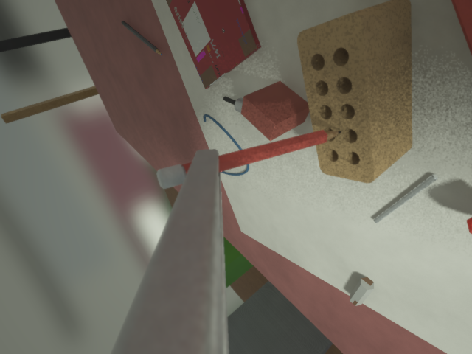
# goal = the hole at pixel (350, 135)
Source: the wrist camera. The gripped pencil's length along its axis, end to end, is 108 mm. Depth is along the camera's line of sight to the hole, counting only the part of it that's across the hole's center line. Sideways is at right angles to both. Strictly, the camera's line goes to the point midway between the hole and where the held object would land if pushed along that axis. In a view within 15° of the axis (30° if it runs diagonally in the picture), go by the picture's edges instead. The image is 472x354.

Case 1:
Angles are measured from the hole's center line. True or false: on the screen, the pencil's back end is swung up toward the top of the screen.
True
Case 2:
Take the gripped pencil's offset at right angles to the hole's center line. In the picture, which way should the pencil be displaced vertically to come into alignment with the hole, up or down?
Down
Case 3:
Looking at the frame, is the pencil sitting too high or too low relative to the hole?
Too high
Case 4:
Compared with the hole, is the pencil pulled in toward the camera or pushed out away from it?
Pushed out
